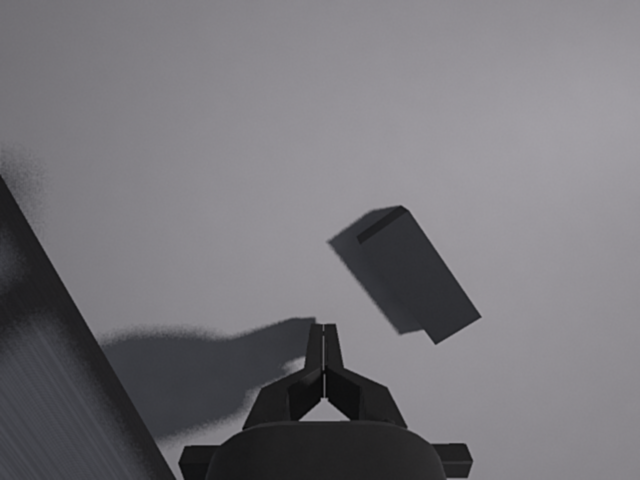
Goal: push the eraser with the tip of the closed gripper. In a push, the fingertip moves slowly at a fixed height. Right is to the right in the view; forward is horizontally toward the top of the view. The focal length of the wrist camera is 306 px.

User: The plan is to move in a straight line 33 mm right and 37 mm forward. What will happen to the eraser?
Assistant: It slides, and turns clockwise by about 30° (seen from above).
